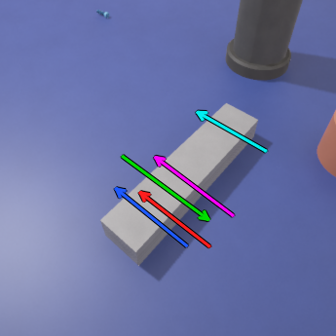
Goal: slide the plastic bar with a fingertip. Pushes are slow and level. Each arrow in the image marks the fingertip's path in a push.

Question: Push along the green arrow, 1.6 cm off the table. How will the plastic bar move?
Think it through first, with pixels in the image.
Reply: The push goes from [122, 156] to [208, 219].
In the image, it goes mostly right.
The center of mass is at [189, 172].
The push's line passes below the center of mass.
Pushing right, below the center of mass, turns it counterclockwise.
Answer: It slides, and turns counterclockwise by about 40° (seen from above).
